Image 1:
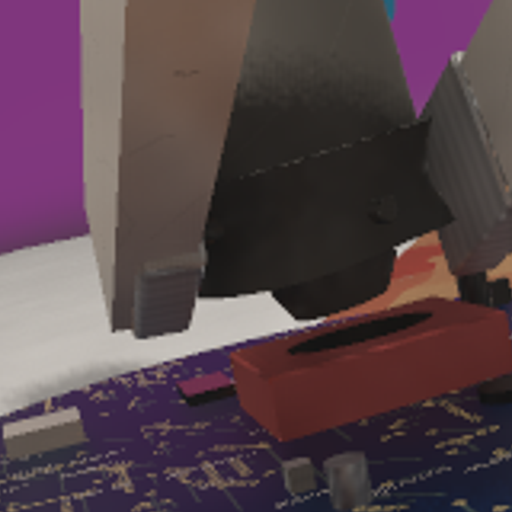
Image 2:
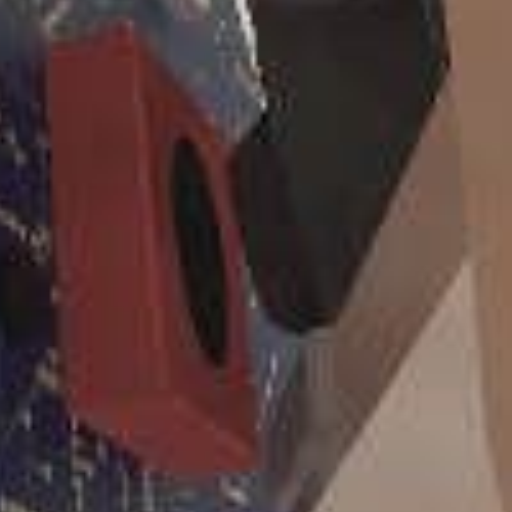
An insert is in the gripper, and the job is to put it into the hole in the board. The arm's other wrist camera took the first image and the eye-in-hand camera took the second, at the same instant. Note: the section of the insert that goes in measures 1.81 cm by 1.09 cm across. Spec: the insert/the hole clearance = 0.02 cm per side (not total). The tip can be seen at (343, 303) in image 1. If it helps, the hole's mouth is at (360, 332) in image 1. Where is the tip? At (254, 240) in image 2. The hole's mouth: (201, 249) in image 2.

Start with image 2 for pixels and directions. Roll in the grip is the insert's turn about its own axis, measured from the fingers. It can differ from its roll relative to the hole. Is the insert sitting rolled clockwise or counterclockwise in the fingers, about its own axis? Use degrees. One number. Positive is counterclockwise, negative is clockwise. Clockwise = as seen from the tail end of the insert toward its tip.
24
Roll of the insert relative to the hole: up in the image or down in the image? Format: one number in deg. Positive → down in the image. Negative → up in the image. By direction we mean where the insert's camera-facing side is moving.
24
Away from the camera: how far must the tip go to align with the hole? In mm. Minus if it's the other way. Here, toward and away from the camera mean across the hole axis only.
-2.2
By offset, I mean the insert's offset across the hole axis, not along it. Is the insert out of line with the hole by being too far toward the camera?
No
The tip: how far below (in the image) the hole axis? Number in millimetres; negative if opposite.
0.2
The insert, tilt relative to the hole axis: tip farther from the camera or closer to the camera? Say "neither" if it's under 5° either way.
neither
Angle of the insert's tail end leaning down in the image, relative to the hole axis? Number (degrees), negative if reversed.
-2
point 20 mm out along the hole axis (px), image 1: (322, 164)
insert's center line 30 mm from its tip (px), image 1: (275, 55)
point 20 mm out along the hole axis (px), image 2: (465, 187)
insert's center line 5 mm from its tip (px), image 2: (317, 222)
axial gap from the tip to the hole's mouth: 3.5 mm
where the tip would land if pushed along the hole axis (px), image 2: (210, 250)
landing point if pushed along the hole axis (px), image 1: (349, 332)
